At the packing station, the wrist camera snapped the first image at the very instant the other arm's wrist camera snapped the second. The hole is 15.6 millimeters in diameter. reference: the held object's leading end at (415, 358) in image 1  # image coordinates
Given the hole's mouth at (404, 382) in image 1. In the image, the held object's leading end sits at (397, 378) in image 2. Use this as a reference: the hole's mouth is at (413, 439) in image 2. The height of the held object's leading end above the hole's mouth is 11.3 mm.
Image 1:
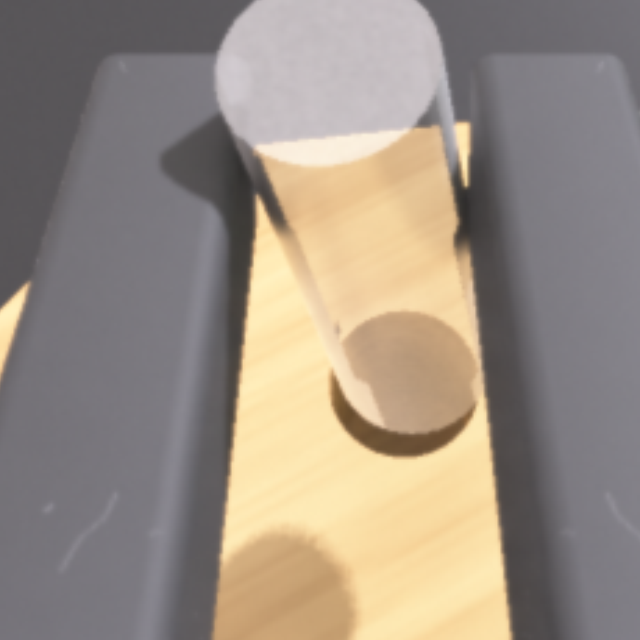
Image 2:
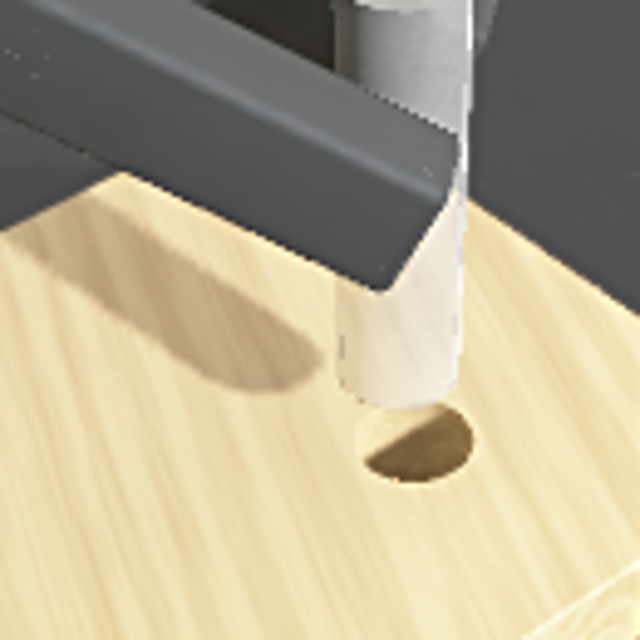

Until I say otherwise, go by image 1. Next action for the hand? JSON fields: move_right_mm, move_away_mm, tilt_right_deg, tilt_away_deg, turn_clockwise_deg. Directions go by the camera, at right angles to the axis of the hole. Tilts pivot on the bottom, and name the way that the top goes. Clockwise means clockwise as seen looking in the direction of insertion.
{"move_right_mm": -1.2, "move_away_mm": 1.9, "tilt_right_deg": 6, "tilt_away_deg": 0, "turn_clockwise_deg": 0}
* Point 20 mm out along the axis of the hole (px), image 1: (401, 302)
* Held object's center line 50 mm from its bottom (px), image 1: (332, 82)
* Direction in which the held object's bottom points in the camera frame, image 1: [0.14, 0.57, 0.81]
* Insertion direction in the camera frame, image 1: [0.04, 0.58, 0.81]
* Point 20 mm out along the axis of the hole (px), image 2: (414, 319)
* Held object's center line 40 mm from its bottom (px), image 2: (402, 83)
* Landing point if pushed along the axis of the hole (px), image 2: (397, 444)
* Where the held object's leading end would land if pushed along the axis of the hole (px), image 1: (415, 400)
